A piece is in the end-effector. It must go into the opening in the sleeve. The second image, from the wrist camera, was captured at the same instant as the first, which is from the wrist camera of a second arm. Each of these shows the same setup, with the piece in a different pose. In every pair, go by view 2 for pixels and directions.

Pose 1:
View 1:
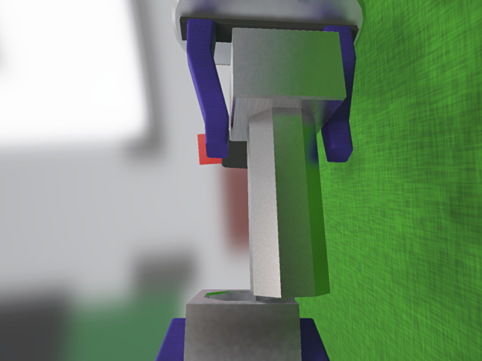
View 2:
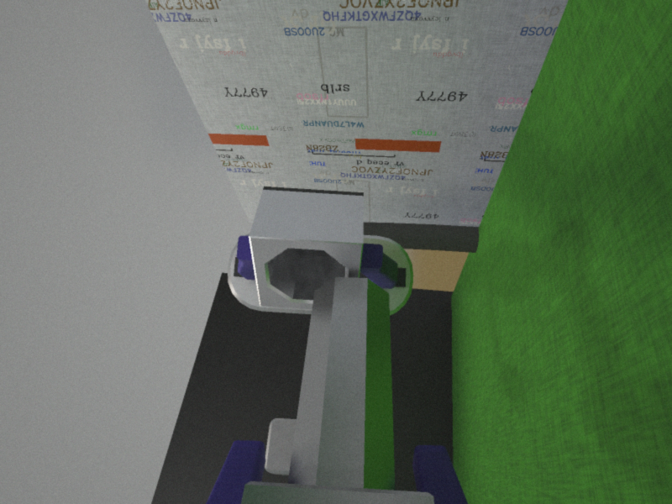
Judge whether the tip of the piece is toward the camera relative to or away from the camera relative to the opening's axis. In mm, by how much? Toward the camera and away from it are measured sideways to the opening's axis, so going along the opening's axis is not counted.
away, 9.5 mm
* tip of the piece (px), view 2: (351, 301)
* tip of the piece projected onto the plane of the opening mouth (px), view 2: (351, 297)
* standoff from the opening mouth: 2.3 mm

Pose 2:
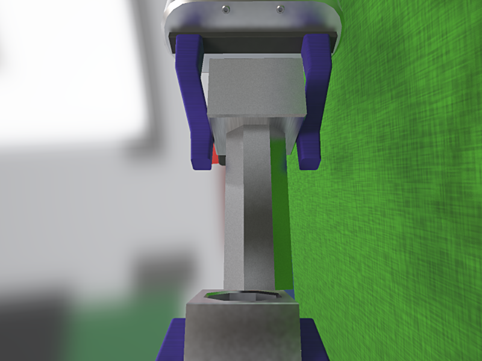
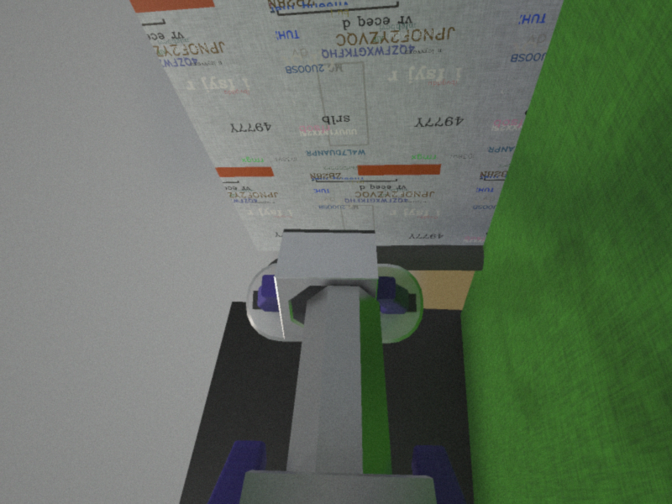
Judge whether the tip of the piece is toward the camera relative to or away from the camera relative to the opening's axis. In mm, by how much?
toward, 2.8 mm
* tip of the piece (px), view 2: (342, 312)
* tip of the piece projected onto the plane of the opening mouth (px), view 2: (343, 307)
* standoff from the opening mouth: 2.1 mm

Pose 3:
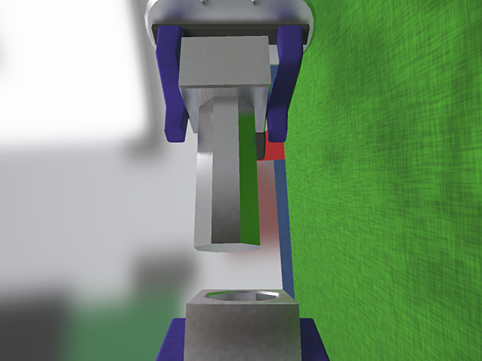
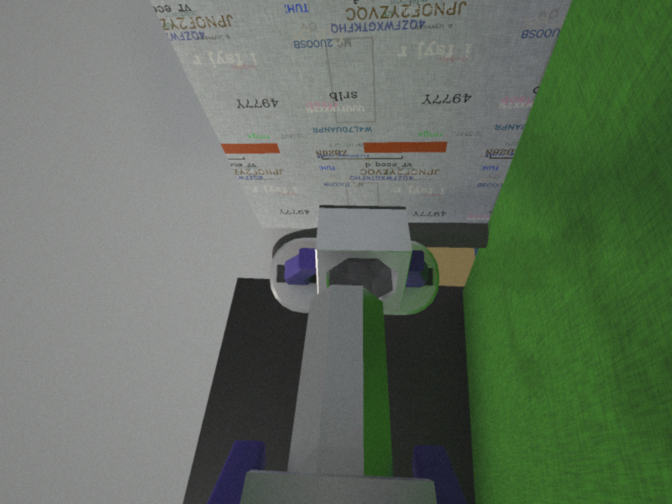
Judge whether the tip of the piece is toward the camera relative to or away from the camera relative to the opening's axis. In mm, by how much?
toward, 4.8 mm
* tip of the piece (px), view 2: (346, 311)
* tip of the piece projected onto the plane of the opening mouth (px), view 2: (346, 275)
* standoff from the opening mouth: 19.2 mm

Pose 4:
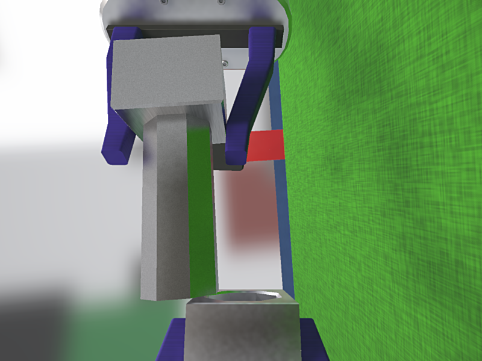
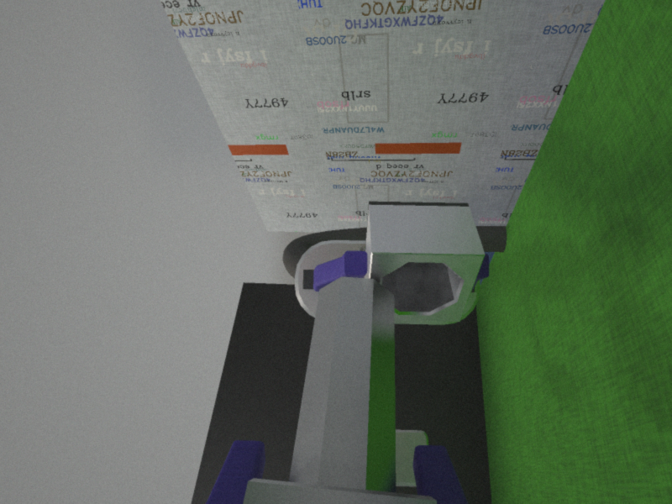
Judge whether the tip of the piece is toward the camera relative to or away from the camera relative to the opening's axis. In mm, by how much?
away, 2.9 mm
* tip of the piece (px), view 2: (356, 302)
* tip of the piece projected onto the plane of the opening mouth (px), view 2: (356, 299)
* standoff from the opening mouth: 1.1 mm
